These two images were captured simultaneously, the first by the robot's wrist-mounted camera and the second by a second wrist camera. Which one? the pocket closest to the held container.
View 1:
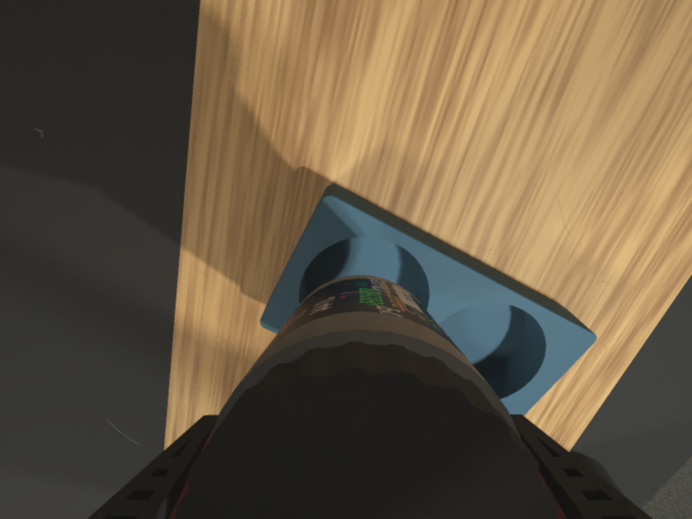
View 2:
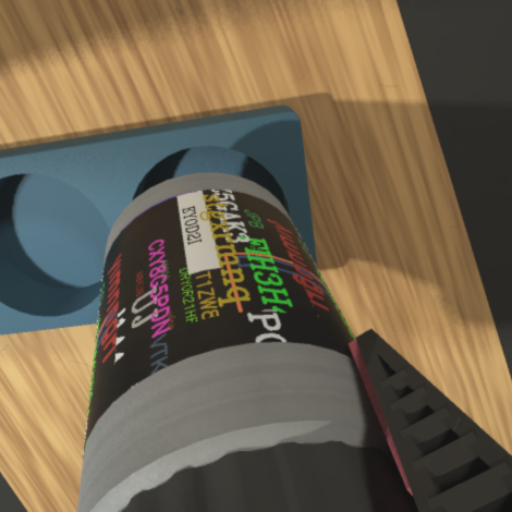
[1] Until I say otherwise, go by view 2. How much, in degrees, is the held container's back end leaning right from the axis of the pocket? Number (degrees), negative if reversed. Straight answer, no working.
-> 14
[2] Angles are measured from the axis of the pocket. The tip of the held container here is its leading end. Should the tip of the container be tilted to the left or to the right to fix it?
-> The tip should be tilted to the right.
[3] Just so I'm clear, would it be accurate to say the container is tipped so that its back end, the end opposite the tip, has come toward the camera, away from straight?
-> No
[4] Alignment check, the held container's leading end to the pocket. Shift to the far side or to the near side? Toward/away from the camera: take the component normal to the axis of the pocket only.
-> Far side
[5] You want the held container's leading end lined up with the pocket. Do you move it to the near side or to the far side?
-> Far side
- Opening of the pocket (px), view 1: (363, 298)
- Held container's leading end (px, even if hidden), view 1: (360, 348)
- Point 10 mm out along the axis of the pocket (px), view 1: (364, 308)
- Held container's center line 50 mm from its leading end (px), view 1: (361, 409)
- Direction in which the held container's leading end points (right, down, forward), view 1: [0.03, -0.09, 1.00]
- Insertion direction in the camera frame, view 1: [0.01, -0.38, 0.93]
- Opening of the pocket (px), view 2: (209, 224)
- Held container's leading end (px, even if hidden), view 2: (202, 253)
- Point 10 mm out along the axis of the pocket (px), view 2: (207, 234)
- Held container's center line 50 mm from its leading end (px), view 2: (228, 384)
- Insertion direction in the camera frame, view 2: [0.05, -0.28, 0.96]
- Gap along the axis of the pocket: 36.7 mm
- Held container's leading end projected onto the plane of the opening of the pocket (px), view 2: (209, 215)
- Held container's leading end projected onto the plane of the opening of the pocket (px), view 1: (358, 304)
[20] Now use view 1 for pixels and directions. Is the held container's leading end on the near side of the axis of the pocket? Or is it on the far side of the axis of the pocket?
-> Far side
